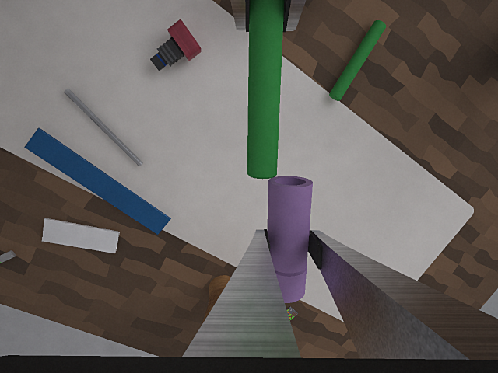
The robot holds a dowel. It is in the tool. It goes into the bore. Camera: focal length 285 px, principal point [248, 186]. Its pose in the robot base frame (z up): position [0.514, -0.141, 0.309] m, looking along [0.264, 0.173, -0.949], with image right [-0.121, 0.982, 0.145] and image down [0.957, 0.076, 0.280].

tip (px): [261, 175]
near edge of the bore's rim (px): [291, 185]
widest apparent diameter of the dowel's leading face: 26 px
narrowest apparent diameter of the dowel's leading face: 6 px
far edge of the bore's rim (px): [289, 177]
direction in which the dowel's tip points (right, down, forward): [-0.01, 0.96, 0.27]
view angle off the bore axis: 75°
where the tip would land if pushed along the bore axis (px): [261, 179]
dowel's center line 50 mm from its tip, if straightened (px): [264, 56]
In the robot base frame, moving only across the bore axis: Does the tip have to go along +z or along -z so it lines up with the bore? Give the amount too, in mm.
+z, 3.8 mm
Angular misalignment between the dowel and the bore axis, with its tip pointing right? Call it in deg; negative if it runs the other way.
0
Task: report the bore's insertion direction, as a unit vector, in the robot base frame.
[0.99, 0.11, 0.01]
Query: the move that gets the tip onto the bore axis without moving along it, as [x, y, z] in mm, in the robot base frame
[-1.4, 12.3, 3.8]
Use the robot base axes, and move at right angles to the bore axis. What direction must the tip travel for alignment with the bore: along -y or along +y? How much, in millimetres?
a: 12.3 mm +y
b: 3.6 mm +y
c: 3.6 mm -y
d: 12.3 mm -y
a
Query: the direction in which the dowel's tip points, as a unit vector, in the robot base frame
[0.99, 0.11, 0.01]
